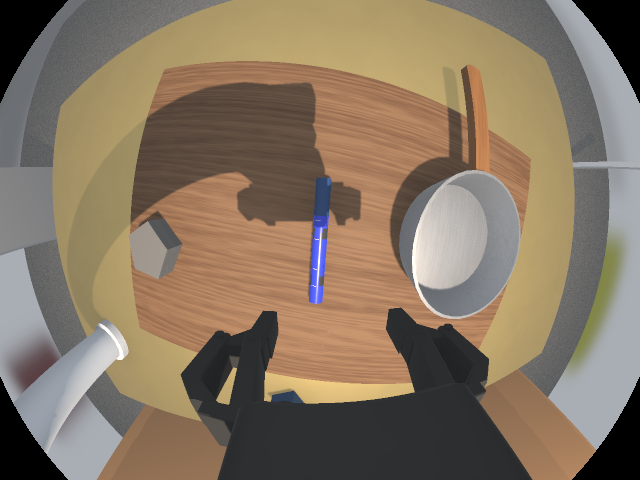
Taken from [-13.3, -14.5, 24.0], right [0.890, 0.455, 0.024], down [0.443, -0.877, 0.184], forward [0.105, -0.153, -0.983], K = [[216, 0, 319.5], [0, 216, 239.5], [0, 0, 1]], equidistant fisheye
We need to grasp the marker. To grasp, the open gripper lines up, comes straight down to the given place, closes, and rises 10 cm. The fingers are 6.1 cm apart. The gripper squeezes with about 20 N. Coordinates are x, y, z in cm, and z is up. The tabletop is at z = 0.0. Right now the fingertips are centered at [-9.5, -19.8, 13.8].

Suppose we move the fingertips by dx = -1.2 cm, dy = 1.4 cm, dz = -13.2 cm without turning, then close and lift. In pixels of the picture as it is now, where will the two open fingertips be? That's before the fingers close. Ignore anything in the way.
[292, 242] and [347, 242]

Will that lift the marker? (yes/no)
yes
